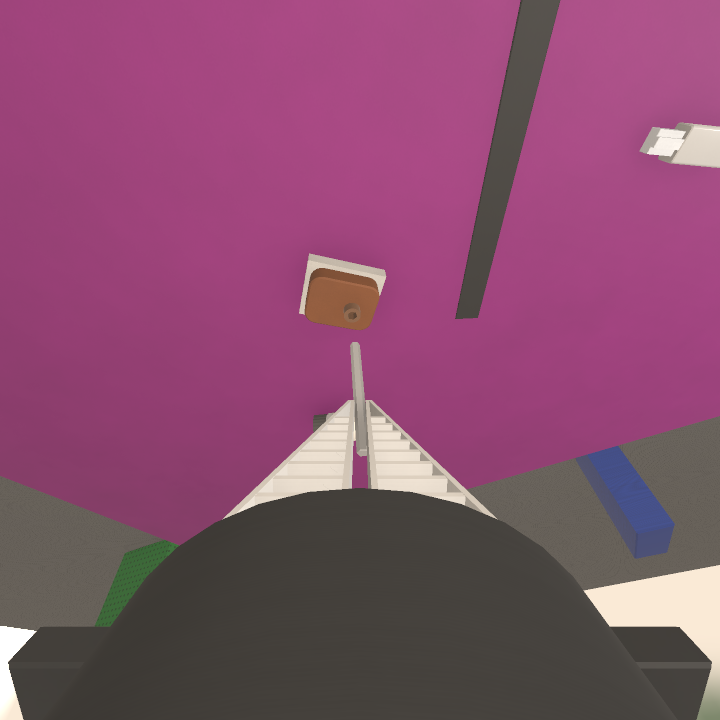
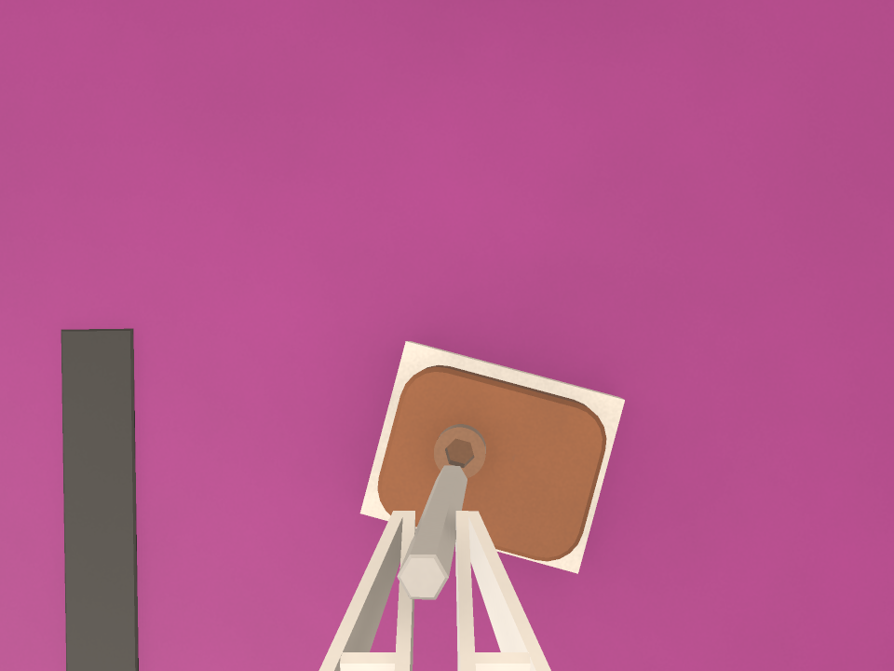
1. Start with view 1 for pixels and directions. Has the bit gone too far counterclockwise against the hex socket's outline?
Yes
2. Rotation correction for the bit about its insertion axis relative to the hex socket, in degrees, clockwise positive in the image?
+15
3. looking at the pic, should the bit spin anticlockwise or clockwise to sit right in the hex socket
clockwise
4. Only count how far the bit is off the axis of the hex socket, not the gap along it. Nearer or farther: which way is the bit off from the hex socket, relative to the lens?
Nearer
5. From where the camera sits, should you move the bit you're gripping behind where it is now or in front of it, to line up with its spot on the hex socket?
Behind
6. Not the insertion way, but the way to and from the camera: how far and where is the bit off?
1 mm too close to the camera
